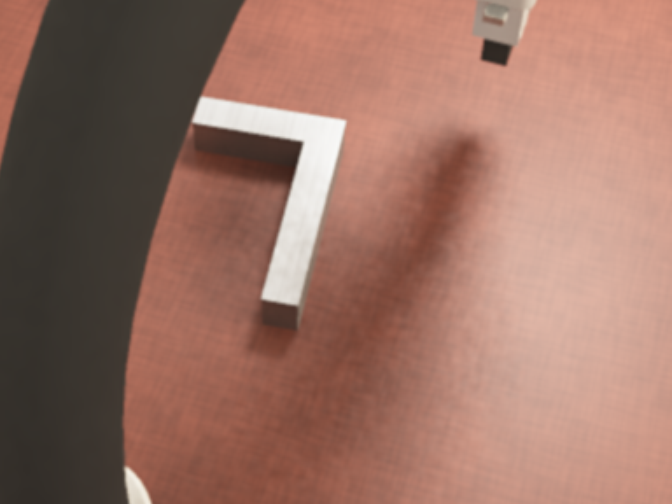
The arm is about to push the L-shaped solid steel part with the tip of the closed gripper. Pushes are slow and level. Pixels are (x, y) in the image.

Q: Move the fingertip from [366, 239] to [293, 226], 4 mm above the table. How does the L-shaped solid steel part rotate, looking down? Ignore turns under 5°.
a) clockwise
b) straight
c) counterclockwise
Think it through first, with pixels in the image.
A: In the image, it goes mostly left.
The center of mass is at [287, 189]. Projected to the push's height, it's at [287, 198].
The push's line passes below the center of mass.
Pushing left, below the center of mass, turns it clockwise.
Answer: a
